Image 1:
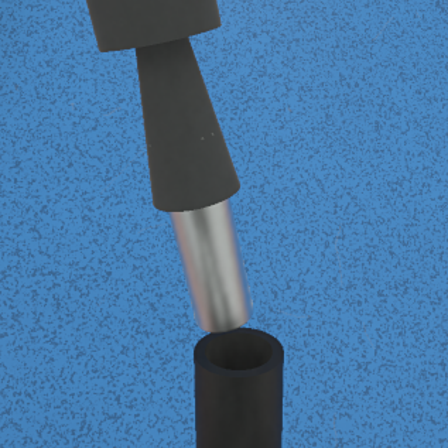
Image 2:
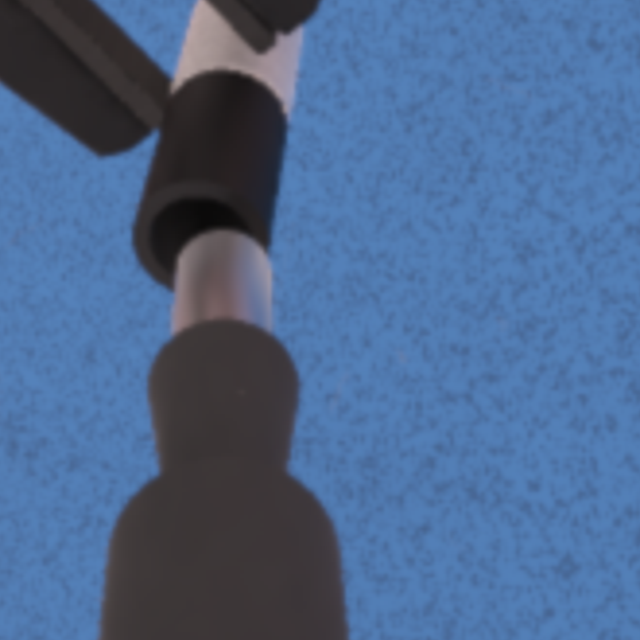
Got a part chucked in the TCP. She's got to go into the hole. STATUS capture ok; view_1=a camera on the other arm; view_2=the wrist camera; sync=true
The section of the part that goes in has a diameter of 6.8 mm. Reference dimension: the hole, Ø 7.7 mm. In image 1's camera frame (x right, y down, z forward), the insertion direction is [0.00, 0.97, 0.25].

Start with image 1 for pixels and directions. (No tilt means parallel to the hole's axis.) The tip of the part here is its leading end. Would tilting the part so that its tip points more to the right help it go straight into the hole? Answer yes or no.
no
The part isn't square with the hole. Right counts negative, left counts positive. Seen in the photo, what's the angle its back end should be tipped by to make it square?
-11°
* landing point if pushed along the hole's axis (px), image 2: (228, 243)
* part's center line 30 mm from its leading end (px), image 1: (165, 57)
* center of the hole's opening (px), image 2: (200, 241)
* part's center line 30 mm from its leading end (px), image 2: (223, 538)
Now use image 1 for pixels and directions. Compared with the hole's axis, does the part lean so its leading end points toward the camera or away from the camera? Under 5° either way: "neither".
neither
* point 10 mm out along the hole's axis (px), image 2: (181, 329)
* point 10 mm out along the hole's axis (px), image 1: (238, 269)
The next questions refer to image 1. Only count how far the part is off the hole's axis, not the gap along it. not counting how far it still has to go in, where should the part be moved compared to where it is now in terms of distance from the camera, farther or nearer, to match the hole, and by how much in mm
nearer, 1 mm
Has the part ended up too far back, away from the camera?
Yes
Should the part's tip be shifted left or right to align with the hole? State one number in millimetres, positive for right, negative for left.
+2
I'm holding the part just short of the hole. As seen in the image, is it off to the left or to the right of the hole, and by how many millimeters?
To the left, 2 mm
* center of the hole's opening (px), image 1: (238, 350)
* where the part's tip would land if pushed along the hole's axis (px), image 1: (225, 343)
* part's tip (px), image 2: (223, 273)
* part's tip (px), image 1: (225, 316)
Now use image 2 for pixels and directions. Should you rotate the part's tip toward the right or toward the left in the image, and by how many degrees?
Toward the right, 5°
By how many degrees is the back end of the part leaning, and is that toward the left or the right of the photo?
5°, toward the right.
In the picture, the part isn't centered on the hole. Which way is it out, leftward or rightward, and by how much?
Rightward, 2 mm
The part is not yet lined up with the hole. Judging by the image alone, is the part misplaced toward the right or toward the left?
Toward the right
